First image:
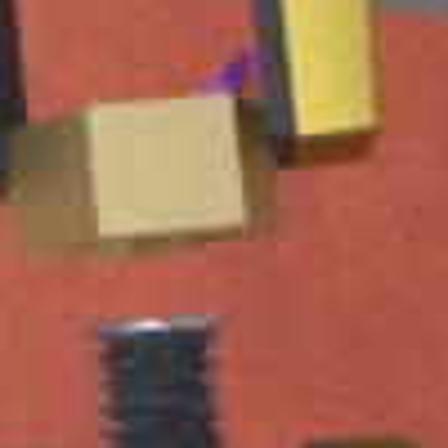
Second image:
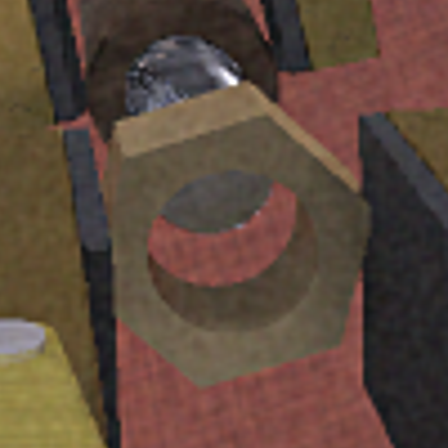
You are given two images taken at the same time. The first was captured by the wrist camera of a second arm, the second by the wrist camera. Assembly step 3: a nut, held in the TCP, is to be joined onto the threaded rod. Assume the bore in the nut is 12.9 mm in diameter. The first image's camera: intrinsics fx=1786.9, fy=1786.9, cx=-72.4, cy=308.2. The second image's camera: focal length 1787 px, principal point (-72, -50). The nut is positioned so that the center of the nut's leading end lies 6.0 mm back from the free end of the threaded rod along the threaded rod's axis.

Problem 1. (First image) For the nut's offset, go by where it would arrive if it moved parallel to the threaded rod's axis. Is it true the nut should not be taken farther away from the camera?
Yes
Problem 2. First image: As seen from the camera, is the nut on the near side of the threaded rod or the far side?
far
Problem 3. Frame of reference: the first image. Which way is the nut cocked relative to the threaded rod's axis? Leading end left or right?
Right
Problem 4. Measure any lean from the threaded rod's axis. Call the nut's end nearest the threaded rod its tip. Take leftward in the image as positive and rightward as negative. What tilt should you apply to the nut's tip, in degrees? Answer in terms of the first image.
1.8°
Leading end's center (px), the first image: (149, 246)
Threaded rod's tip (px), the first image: (154, 320)
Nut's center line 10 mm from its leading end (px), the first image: (135, 124)
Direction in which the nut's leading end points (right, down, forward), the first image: [0.10, 0.99, -0.06]
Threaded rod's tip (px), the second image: (208, 170)
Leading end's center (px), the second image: (216, 209)
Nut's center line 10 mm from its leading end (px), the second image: (232, 252)
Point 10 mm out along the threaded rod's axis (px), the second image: (219, 207)
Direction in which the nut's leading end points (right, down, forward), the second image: [0.03, -0.18, 0.98]
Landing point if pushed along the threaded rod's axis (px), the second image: (209, 188)
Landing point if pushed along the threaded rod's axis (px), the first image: (154, 320)
